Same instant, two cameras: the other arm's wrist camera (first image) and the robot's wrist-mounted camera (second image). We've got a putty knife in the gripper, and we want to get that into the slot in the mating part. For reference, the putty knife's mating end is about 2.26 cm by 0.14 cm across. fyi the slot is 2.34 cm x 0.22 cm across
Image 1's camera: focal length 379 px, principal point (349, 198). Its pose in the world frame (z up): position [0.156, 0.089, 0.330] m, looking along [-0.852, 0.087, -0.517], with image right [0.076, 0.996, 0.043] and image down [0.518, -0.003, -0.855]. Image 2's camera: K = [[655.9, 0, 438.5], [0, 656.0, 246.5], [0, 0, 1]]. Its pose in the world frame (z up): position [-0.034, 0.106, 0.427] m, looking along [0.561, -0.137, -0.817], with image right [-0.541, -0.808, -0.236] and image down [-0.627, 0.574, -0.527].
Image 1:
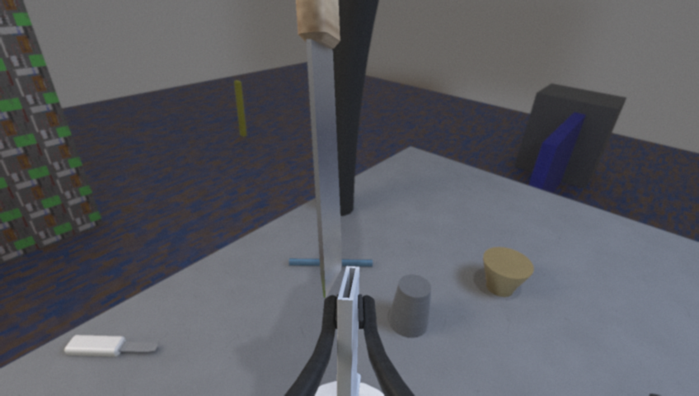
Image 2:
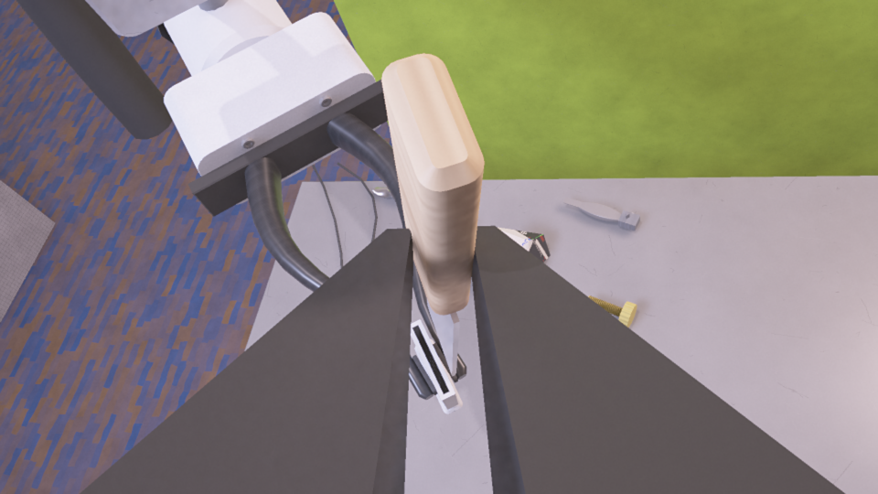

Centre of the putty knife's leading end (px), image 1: (333, 282)
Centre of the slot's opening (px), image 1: (349, 281)
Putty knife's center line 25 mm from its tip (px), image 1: (329, 210)
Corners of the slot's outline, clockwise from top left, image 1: (349, 267), (355, 268), (349, 298), (342, 297)
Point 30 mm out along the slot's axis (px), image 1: (351, 195)
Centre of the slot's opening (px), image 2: (430, 359)
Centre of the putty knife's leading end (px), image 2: (441, 344)
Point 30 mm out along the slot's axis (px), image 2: (423, 344)
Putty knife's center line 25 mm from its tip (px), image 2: (441, 326)
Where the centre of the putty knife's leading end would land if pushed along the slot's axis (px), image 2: (442, 344)
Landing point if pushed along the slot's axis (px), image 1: (333, 284)
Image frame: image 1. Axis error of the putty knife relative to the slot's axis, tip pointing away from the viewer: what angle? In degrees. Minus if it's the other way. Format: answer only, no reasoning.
+1
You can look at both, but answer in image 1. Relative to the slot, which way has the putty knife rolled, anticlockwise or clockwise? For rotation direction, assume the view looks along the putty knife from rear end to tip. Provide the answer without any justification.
Clockwise
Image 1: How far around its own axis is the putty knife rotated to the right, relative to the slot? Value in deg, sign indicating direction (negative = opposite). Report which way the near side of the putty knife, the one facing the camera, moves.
-6
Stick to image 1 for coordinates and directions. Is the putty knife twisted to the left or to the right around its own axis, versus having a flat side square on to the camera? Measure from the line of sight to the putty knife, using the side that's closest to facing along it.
Left
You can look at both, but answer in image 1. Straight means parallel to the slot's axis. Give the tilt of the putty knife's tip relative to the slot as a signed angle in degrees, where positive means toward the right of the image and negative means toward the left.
+3°
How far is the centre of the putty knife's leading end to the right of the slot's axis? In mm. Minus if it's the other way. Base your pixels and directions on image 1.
-5.5
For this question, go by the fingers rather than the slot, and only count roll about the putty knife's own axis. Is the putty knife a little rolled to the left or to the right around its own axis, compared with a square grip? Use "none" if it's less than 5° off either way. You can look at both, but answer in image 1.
Right
